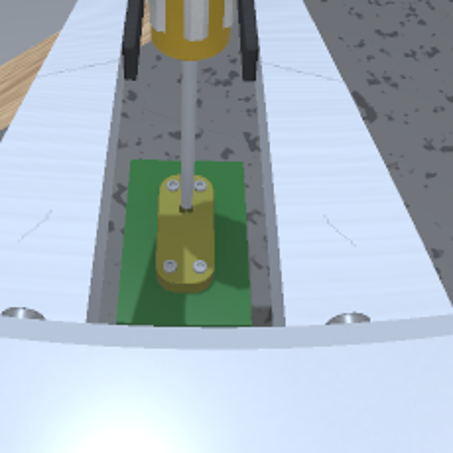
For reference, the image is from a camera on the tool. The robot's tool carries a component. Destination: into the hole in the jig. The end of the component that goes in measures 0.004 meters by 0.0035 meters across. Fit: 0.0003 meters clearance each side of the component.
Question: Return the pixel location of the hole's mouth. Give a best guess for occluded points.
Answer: (186, 208)
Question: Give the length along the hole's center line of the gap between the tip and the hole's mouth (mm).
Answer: 2.1 mm
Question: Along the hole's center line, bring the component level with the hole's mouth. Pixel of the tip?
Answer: (186, 208)
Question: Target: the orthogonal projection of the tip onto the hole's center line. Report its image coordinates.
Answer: (186, 204)
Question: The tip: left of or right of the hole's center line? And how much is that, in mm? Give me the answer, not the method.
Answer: right, 0.2 mm
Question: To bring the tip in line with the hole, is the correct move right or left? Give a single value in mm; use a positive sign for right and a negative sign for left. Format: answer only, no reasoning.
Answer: -0.2
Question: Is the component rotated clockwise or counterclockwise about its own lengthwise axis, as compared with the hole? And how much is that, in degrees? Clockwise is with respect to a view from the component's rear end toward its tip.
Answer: Hard to tell from this view: probably between 11.0 degrees clockwise and 35.0 degrees counterclockwise. A closer look or another angle would help.
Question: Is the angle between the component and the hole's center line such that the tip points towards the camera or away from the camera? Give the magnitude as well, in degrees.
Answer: towards, 0.1 degrees
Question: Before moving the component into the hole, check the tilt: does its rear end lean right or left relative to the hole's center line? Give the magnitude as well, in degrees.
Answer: right, 0.1 degrees
